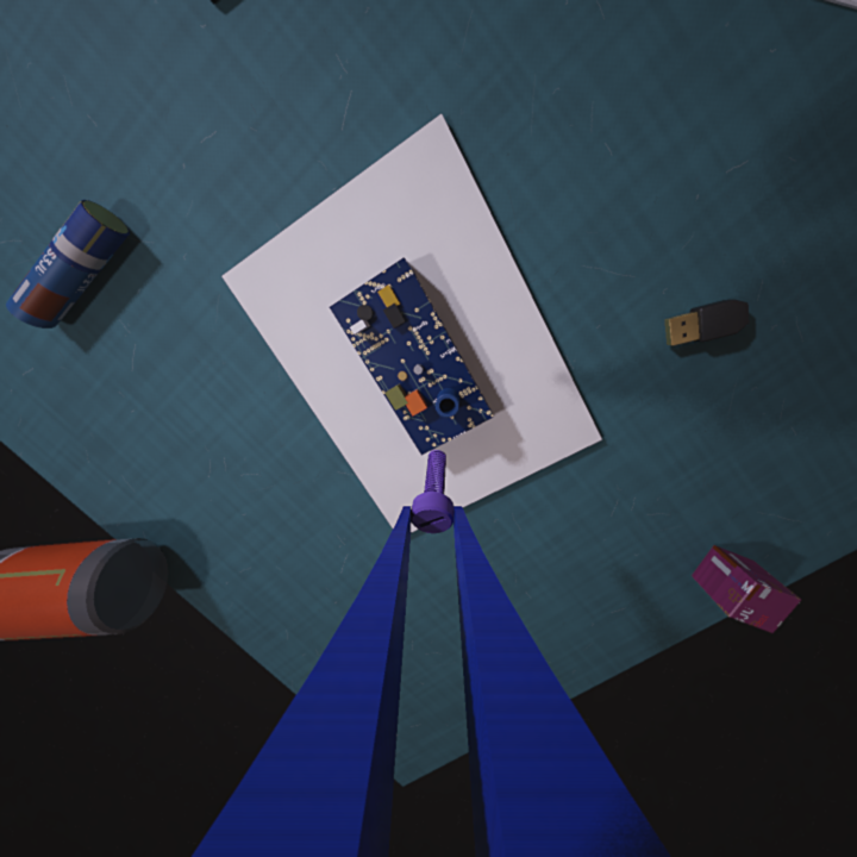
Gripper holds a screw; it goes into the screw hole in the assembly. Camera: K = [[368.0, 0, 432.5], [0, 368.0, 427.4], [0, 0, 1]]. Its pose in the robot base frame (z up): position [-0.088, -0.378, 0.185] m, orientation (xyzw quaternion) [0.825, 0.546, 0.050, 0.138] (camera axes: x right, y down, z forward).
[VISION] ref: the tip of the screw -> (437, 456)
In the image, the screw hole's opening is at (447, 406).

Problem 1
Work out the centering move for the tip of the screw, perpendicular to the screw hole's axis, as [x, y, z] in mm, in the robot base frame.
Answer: [-5.1, 4.1, 0.0]
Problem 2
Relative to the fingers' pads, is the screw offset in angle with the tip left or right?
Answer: Right
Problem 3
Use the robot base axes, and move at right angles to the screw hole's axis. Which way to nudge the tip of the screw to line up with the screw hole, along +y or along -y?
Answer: +y
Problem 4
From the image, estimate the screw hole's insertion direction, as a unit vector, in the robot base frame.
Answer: [0.00, 0.00, -1.00]
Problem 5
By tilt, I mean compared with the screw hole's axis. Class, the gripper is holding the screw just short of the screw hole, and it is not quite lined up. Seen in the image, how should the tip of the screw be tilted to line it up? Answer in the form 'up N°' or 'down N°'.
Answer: down 23°
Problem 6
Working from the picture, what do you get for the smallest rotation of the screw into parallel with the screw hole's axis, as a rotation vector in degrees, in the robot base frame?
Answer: [-10, -21, 0]
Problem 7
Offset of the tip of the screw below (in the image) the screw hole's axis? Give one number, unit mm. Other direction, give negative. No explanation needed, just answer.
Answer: +6.3
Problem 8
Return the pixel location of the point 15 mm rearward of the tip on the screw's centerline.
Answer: (434, 493)
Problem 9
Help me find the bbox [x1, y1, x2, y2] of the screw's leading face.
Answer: [428, 449, 446, 462]
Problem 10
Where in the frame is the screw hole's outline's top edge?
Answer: (447, 398)
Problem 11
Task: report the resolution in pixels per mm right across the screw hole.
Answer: 2.4
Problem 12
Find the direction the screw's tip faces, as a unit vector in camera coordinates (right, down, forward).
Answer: [0.07, -0.63, 0.77]
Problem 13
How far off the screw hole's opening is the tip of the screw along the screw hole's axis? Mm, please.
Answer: Hard to tell from nearly end-on: roughly 33 to 49 mm. A look from the side would settle it.
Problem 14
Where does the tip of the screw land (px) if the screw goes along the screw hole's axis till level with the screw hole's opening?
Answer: (443, 420)
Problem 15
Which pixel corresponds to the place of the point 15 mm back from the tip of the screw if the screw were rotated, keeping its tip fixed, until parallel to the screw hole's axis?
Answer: (434, 475)
